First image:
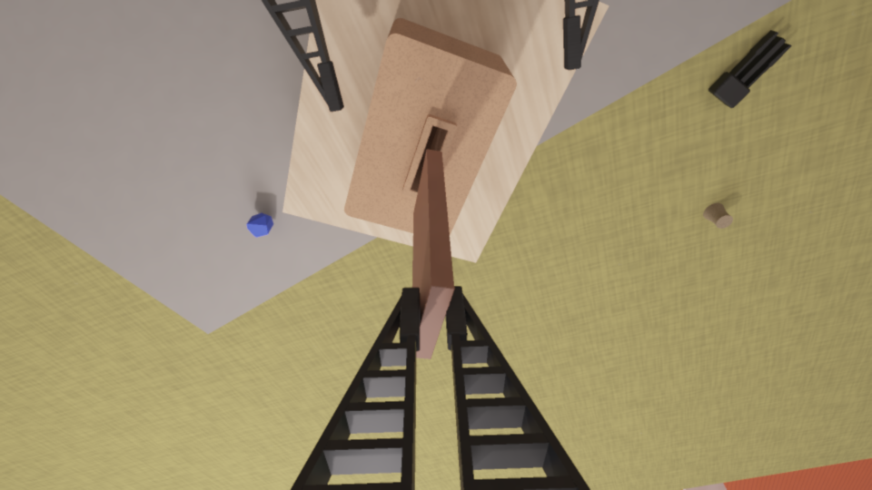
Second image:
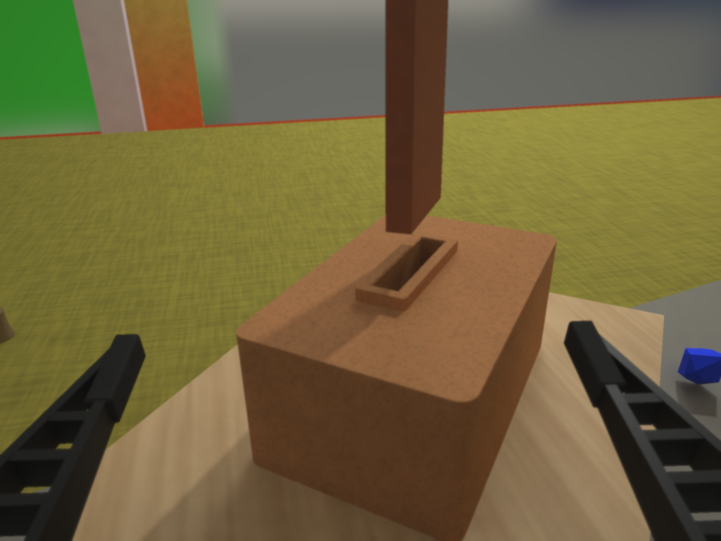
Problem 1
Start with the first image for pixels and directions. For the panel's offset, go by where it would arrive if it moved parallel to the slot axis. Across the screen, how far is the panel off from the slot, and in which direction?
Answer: 0.7 mm to the left
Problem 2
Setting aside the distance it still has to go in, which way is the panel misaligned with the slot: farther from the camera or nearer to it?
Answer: Farther
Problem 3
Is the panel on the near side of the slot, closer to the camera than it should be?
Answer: No
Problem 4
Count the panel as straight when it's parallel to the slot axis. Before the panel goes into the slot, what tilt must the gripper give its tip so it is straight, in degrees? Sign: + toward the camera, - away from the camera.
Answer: -3°
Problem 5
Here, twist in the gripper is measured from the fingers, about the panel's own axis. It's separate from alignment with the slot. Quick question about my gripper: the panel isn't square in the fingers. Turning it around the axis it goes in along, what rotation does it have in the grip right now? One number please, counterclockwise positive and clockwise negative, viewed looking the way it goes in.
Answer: -13°
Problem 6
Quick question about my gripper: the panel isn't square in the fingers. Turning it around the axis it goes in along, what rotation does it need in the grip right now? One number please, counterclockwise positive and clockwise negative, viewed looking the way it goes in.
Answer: 13°
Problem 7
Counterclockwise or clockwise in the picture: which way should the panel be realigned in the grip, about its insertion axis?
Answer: counterclockwise
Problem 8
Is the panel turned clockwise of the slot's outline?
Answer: No.
